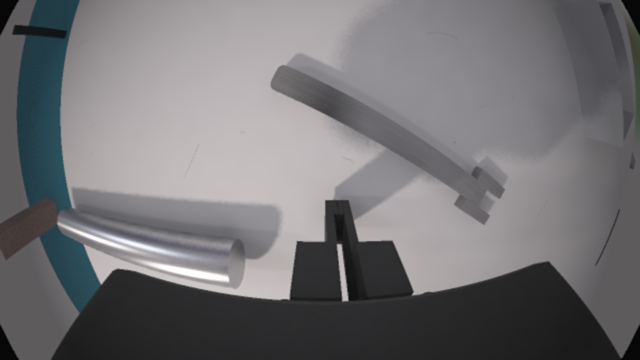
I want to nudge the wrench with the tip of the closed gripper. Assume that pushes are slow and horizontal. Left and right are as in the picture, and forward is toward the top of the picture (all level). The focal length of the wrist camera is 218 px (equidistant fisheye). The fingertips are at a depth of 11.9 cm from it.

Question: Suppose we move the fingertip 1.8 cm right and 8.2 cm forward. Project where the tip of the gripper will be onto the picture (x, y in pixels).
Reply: [374, 61]

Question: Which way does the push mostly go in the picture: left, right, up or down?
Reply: up

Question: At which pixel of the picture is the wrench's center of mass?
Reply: [422, 155]

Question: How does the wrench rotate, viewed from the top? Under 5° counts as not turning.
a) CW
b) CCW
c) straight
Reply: a
